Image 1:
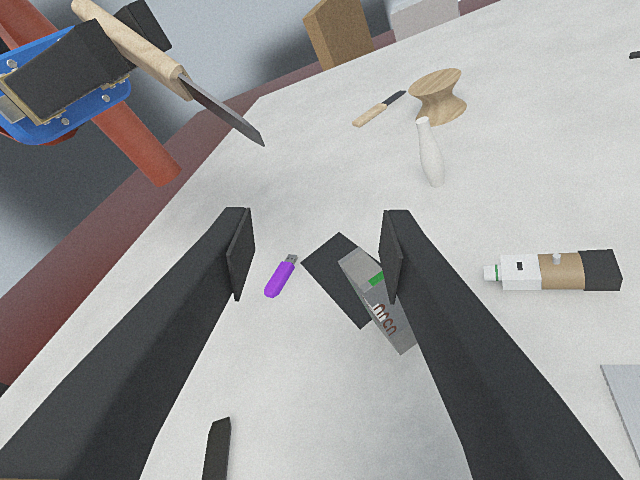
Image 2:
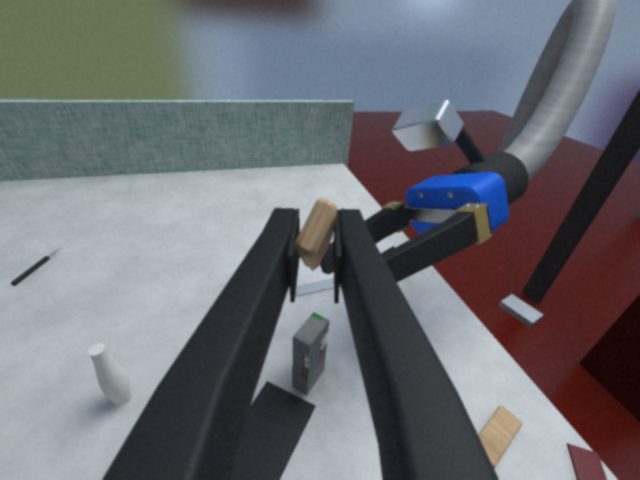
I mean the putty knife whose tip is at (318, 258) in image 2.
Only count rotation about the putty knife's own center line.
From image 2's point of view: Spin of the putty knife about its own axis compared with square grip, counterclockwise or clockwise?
clockwise
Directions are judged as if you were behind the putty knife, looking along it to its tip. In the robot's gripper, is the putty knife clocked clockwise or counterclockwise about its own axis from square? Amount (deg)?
clockwise, 24°
